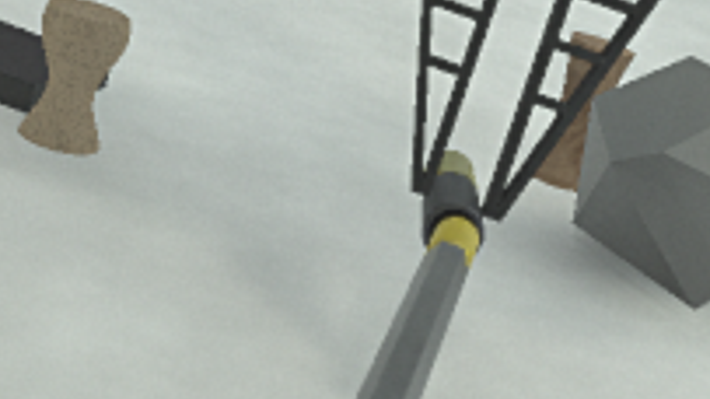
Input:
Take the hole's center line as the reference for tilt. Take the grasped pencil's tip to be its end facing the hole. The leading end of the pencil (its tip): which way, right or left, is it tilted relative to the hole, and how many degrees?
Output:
Right, 8°

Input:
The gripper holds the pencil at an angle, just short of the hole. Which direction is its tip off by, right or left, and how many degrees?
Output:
Right, 8 degrees

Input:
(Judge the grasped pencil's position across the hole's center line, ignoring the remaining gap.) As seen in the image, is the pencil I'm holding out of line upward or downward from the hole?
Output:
upward

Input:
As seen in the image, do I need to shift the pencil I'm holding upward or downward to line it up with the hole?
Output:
downward

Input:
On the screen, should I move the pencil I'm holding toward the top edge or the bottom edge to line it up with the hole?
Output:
bottom

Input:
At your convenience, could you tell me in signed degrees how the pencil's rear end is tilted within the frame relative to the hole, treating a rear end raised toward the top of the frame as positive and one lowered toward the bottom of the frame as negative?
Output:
-5°
